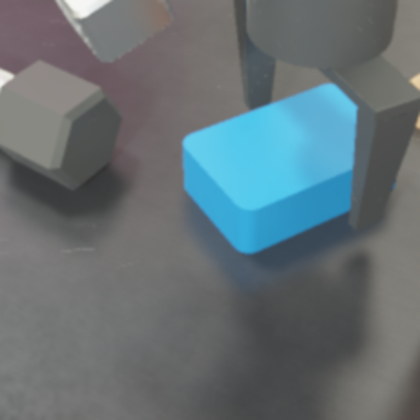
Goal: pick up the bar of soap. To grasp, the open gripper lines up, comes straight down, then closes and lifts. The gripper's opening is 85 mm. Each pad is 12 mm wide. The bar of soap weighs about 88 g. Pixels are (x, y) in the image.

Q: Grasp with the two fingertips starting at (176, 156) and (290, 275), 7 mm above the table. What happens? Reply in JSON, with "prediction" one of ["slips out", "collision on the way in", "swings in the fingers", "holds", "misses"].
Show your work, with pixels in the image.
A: Way in: clear.
The fingers overlap it by 17 mm from their tips.
Width at the pads: 53 mm
Once gripped, the pads press on it head-on.
Weight: about 88 g
Center of mass: (291, 163), 39 mm horizontally from the middle of where it's gripped
The pads can hold that.
Answer: {"prediction": "holds"}
